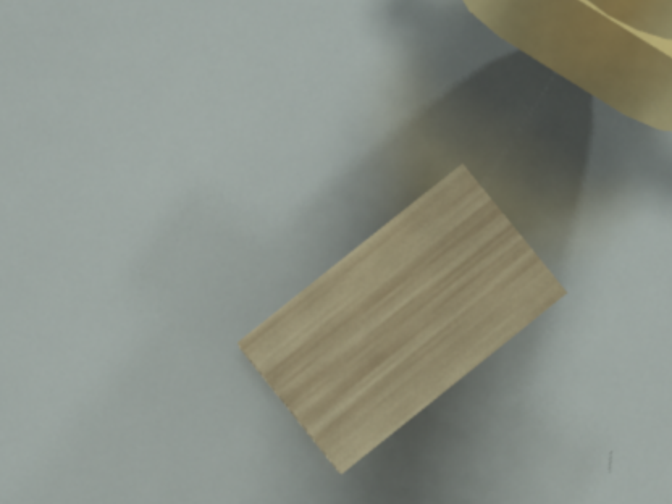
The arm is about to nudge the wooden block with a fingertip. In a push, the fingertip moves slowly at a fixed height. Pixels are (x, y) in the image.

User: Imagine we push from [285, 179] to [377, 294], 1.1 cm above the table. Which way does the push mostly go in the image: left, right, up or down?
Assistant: down

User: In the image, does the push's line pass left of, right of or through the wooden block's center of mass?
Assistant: Through it

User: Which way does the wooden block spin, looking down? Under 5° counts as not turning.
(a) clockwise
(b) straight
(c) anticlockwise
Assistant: b
